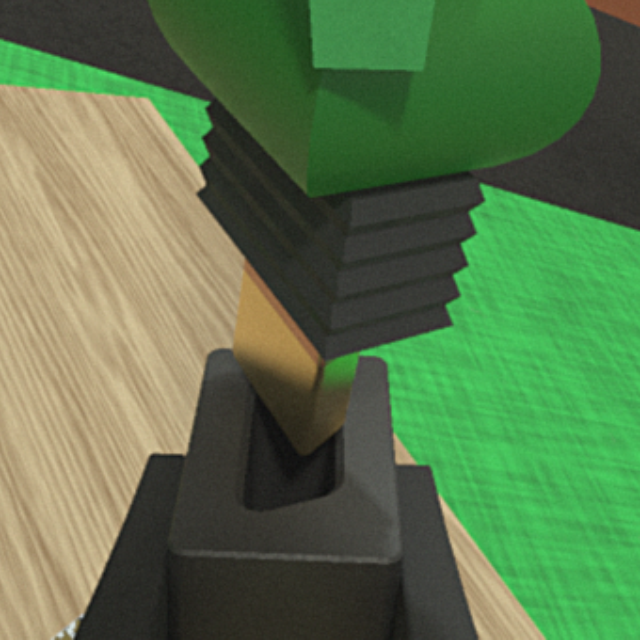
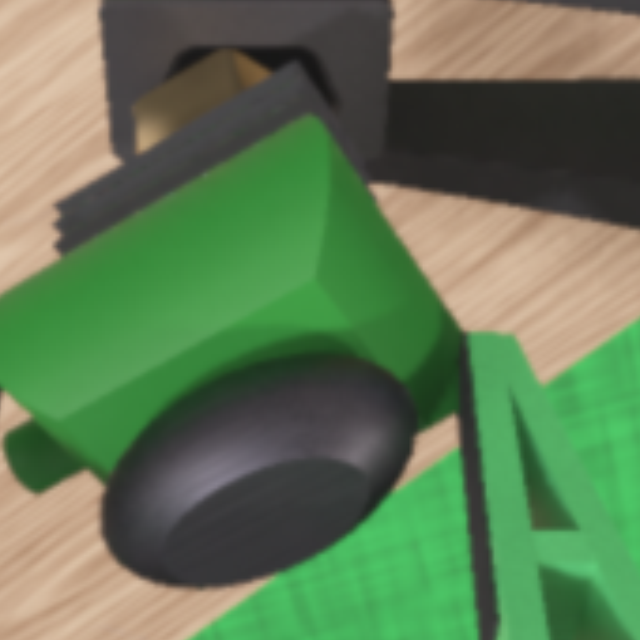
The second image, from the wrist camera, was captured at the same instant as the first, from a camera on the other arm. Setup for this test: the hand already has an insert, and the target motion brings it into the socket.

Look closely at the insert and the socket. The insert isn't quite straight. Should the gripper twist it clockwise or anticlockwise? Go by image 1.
clockwise

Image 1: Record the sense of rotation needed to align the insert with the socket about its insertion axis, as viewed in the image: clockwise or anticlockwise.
clockwise

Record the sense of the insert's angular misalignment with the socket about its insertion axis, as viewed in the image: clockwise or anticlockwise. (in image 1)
anticlockwise

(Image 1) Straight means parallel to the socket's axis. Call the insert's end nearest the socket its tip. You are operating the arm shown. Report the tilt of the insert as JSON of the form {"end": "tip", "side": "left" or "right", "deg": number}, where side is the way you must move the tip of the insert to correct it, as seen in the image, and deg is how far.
{"end": "tip", "side": "right", "deg": 5.1}

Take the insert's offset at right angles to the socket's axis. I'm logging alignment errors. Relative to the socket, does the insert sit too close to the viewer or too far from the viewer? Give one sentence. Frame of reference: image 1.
It sits too far from the viewer.

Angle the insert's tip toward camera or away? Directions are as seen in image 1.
toward
